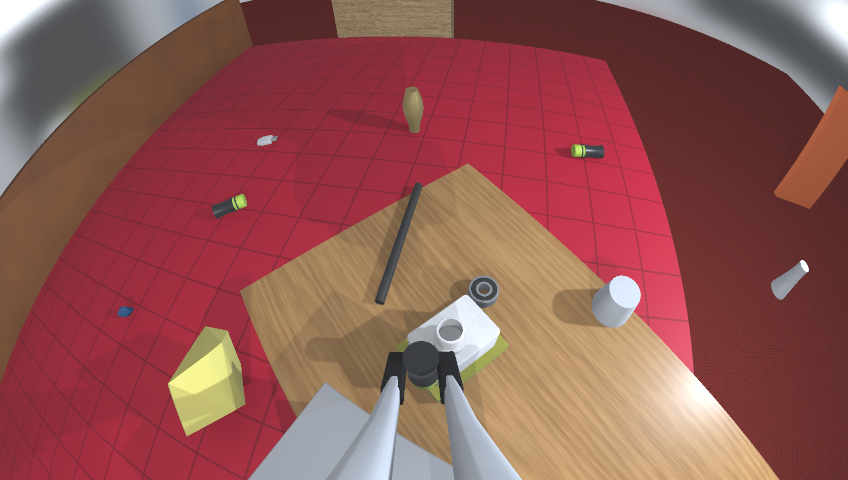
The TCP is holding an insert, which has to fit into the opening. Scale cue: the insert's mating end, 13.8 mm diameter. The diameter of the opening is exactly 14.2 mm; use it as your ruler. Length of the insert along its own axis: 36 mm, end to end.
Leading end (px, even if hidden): (424, 377)
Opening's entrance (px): (450, 329)
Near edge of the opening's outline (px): (450, 341)
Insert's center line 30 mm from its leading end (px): (421, 362)
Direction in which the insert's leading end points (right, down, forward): [0.06, 0.60, 0.80]
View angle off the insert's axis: 14°
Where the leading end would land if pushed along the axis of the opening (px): (424, 380)
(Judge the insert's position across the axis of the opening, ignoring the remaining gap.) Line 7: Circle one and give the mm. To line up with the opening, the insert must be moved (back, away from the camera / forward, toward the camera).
Back, away from the camera, 30 mm
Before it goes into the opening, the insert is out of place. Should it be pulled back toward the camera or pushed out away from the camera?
Pushed out
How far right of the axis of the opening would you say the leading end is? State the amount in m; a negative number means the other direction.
-0.014
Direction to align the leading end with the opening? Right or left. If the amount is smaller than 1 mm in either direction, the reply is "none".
Right
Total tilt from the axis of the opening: 0°
